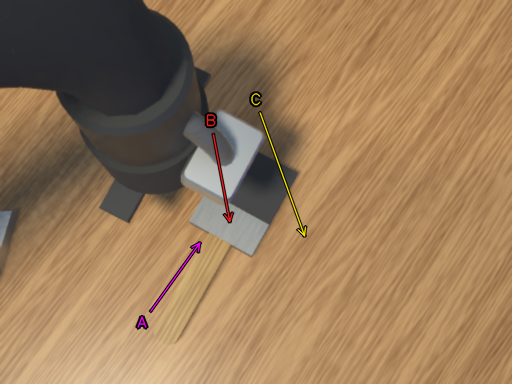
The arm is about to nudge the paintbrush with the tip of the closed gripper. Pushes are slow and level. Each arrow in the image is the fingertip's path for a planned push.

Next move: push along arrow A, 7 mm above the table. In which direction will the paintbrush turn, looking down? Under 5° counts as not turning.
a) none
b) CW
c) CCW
a
